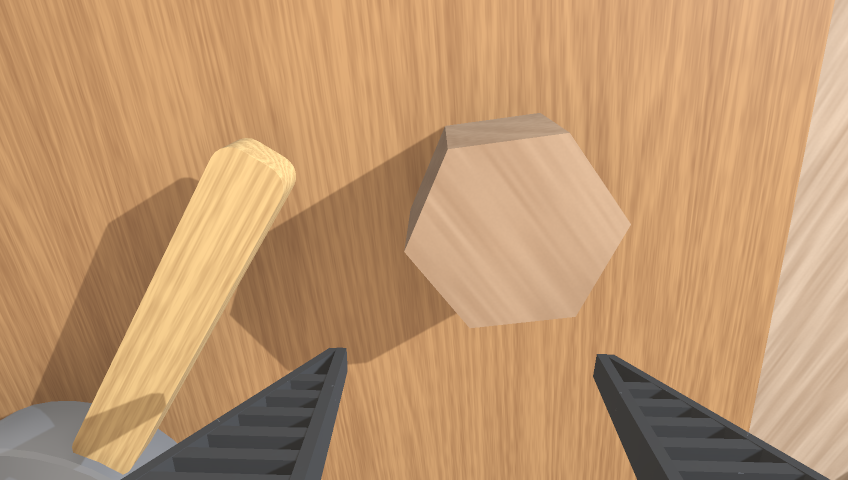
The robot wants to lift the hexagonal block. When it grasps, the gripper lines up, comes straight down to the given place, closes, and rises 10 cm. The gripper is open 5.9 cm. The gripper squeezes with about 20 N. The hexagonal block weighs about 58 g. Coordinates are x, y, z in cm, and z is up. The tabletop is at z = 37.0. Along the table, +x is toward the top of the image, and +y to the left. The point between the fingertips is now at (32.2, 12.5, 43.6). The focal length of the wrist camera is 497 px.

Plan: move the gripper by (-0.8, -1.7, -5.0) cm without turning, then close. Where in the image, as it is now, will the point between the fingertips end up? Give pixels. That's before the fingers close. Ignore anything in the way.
(509, 293)

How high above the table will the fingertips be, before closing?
1.6 cm

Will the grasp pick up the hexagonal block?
No
